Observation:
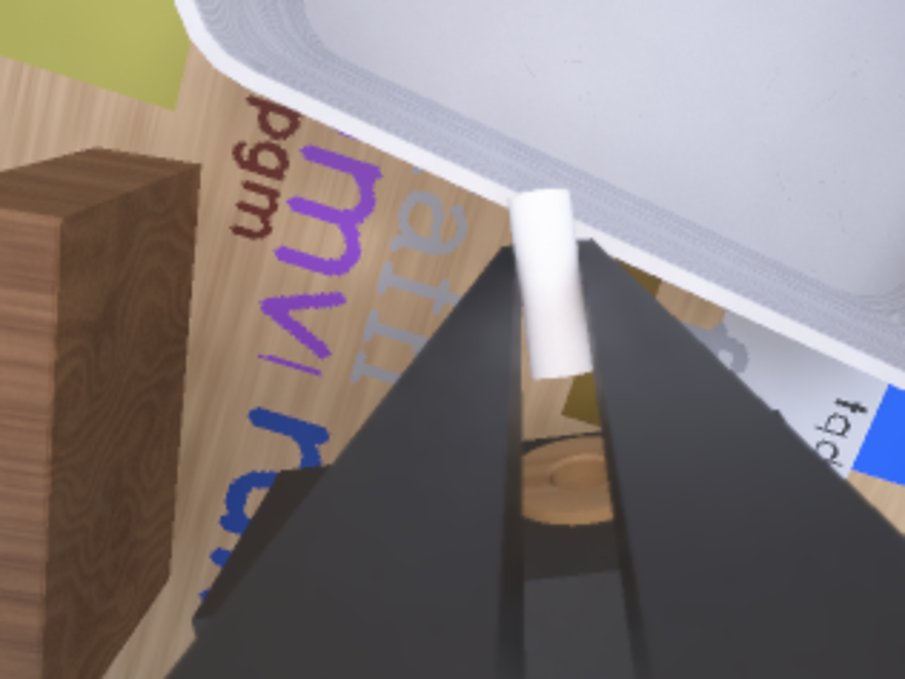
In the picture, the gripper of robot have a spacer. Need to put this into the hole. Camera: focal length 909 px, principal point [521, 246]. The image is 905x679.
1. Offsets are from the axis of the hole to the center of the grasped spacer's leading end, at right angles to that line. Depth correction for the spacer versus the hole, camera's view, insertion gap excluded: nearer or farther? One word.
farther

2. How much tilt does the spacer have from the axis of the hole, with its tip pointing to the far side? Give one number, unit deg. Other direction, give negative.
-17

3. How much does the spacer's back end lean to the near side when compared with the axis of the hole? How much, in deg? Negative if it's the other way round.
-17
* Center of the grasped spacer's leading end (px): [563, 373]
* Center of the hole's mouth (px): [581, 471]
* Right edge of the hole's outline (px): [614, 467]
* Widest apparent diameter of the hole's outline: 65 px
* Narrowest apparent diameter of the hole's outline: 31 px
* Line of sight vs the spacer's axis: 85°
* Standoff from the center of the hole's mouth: 21.4 mm
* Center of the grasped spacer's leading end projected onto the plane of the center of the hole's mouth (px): [582, 516]
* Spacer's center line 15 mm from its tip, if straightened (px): [548, 267]
